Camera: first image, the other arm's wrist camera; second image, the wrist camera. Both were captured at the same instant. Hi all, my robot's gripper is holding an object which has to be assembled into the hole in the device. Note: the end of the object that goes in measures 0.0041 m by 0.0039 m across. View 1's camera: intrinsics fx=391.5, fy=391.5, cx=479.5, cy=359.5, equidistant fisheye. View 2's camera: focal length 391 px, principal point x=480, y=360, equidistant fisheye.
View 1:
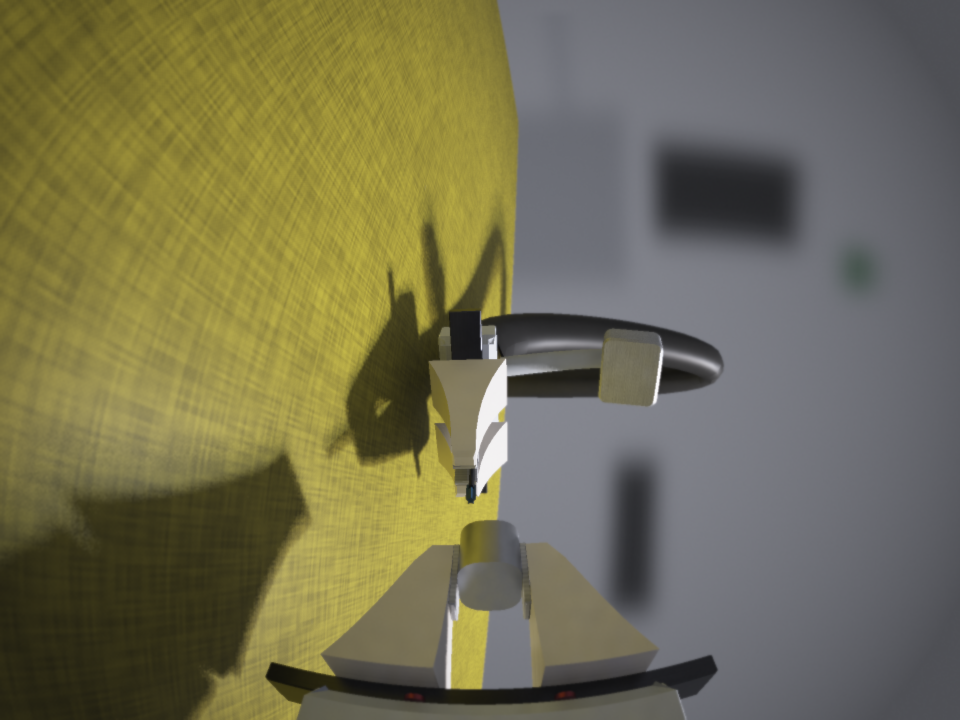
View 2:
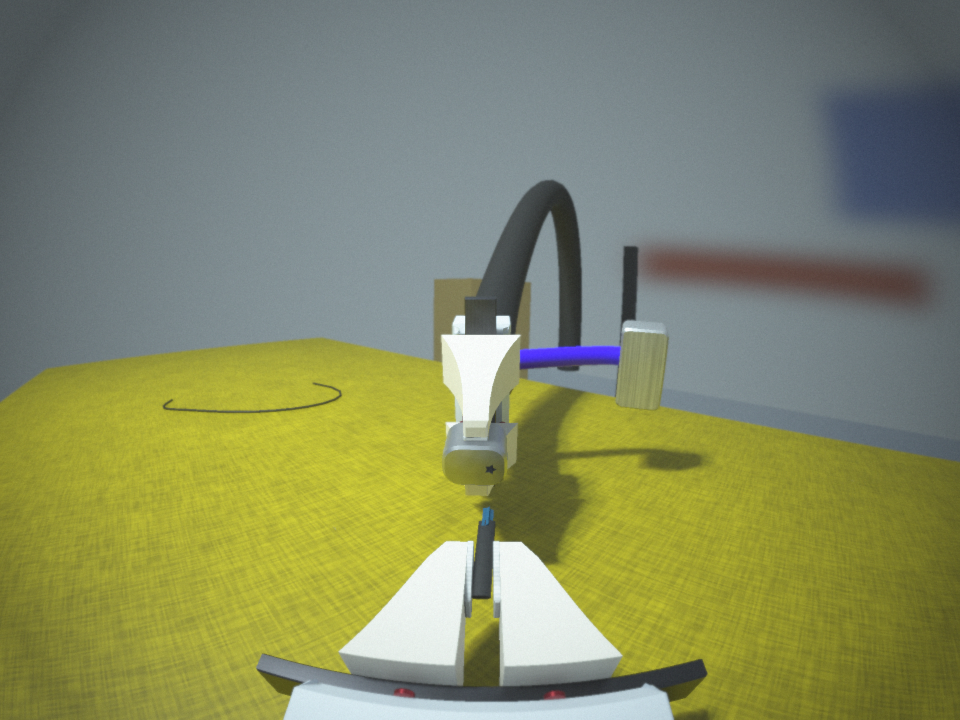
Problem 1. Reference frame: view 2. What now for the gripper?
Turn the object 3° clockwise, as seen from its rear end. Move the object 6.4 mm toward the camera. Then slide it straight in.
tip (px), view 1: x=470, y=500
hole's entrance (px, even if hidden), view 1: x=487, y=532
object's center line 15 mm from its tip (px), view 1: x=471, y=478
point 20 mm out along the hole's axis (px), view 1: x=487, y=496
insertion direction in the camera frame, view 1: [-0.01, 0.33, -0.94]
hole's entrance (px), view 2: x=490, y=469
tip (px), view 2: x=488, y=510
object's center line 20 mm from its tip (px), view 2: x=484, y=548
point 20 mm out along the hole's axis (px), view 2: x=489, y=500
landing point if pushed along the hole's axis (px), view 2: x=489, y=481
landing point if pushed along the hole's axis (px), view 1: x=469, y=533
